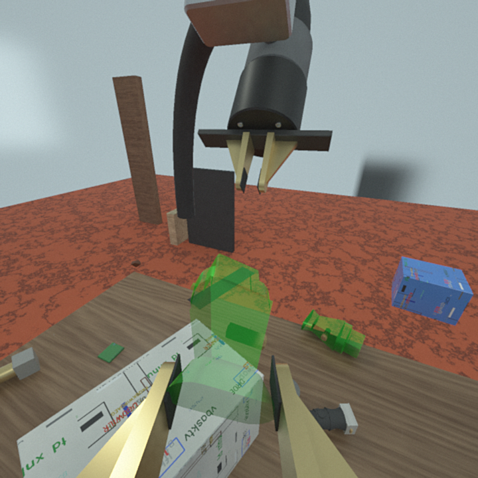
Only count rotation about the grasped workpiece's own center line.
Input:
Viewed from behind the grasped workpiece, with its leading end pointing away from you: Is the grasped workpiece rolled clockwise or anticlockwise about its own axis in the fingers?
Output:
Clockwise
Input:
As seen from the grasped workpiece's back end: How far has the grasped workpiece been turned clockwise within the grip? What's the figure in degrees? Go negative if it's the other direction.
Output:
27
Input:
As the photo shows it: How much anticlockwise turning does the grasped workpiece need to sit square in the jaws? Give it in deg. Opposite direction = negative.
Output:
27
